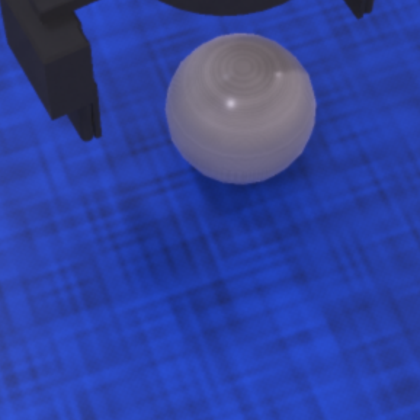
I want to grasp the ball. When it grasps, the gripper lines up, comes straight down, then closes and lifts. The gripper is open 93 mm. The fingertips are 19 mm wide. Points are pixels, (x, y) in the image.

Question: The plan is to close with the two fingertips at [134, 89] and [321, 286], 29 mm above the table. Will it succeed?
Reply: No.
